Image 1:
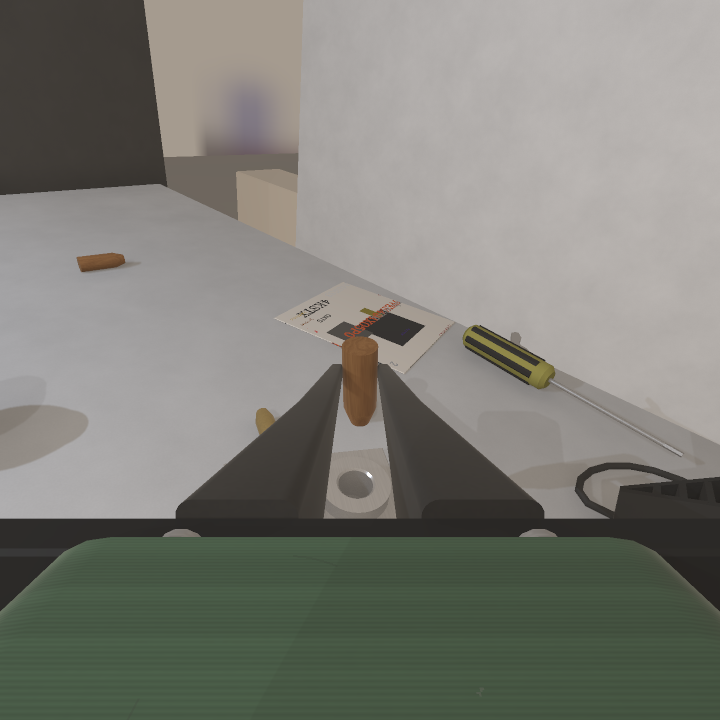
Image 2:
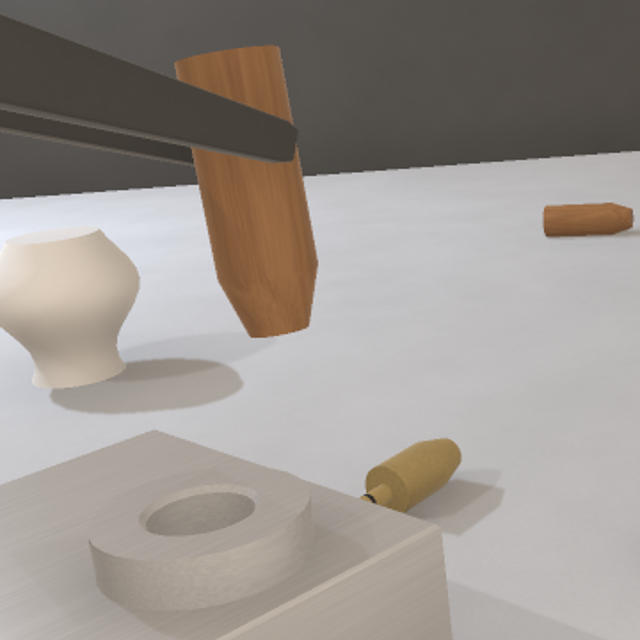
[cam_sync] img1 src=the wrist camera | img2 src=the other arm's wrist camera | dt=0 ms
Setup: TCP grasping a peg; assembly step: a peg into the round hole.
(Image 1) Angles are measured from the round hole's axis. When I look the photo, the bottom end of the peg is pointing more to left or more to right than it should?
right
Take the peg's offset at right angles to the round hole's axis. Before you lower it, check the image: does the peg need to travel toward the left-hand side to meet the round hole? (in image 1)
No
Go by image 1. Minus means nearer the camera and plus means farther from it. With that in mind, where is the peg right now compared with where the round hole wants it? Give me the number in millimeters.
+14 mm
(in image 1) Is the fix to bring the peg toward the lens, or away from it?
Toward the lens, 14 mm.
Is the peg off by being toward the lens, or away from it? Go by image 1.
Away from the lens, 14 mm.
